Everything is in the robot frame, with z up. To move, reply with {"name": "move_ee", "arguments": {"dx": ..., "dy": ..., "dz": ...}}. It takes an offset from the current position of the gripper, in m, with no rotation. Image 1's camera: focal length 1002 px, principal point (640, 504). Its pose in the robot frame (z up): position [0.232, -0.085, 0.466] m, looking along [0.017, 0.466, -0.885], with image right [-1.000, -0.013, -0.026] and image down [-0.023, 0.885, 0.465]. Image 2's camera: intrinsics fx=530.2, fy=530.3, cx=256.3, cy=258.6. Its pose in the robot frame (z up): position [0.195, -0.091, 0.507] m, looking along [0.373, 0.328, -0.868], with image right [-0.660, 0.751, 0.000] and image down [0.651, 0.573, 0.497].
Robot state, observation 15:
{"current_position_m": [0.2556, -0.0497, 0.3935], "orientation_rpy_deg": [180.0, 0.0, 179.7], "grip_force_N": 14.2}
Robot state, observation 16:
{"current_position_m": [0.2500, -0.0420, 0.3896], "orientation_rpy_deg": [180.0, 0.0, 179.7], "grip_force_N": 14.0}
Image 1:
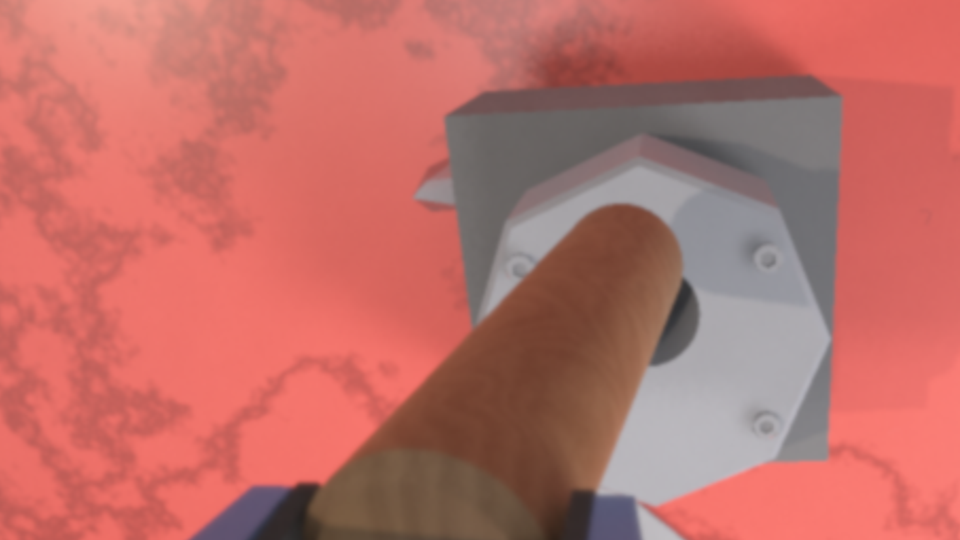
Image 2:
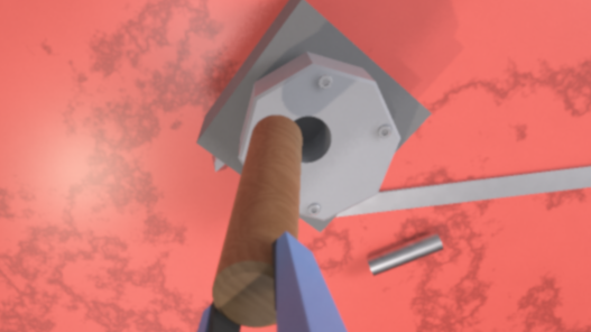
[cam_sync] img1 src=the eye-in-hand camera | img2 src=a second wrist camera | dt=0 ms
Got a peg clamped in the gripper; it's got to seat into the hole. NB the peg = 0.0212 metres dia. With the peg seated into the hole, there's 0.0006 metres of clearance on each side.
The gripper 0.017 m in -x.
{"name": "move_ee", "arguments": {"dx": -0.0170, "dy": 0.0000, "dz": 0.0000}}
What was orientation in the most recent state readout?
[180.0, 0.0, 179.7]
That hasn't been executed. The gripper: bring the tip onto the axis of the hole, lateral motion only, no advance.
{"name": "move_ee", "arguments": {"dx": -0.0035, "dy": 0.0175, "dz": 0.0000}}
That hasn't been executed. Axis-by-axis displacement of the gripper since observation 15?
[-0.0056, 0.0077, -0.0039]
